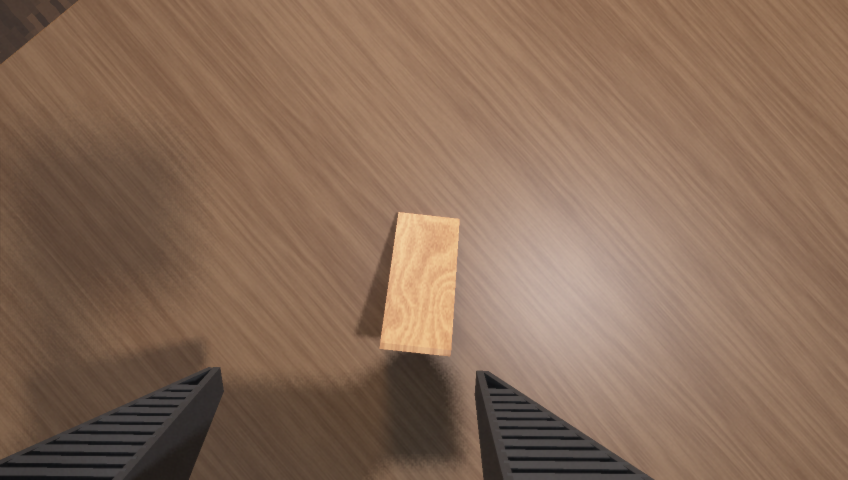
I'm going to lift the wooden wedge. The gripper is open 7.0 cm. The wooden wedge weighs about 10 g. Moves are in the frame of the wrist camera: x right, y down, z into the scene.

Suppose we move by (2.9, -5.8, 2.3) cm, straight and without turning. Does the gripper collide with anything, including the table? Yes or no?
No

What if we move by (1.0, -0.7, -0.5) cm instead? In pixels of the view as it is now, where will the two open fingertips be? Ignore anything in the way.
(253, 358) and (516, 362)
